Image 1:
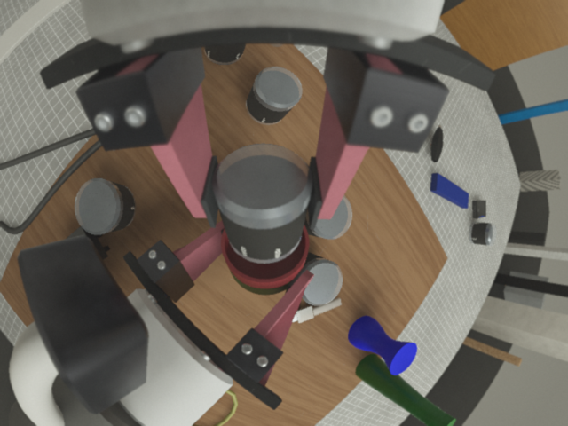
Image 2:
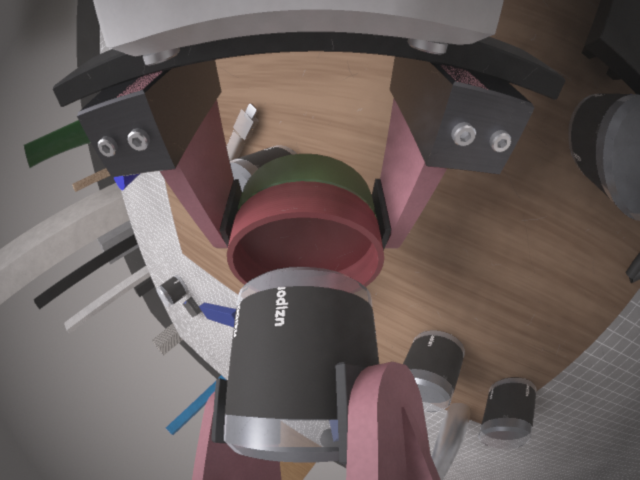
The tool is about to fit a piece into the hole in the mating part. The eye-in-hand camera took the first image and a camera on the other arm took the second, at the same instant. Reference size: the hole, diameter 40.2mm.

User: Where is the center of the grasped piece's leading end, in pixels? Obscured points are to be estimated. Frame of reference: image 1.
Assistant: (264, 230)
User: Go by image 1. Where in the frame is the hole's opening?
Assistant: (264, 240)
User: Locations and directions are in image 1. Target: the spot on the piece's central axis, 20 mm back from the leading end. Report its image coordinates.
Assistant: (263, 204)
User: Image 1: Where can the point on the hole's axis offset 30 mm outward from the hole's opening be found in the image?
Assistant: (263, 203)
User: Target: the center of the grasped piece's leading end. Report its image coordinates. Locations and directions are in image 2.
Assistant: (304, 298)
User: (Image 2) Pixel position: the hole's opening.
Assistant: (305, 268)
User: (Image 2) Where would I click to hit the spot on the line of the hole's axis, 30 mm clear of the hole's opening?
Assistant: (304, 378)
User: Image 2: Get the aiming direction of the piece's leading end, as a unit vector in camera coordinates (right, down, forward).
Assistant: [-0.02, -0.78, 0.63]
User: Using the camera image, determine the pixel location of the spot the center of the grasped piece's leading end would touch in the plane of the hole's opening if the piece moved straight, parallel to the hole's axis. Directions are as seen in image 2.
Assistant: (305, 268)
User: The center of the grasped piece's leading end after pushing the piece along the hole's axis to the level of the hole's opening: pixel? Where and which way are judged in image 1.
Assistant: (264, 240)
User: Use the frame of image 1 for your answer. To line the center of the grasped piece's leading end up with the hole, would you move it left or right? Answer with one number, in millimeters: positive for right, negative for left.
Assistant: 0.0
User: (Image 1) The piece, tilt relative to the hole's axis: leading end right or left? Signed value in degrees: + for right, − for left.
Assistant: 0
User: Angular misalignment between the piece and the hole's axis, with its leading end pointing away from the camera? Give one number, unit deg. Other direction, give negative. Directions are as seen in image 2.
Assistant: 0
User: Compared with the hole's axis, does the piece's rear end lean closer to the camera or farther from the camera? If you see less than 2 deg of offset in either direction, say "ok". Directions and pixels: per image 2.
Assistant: ok
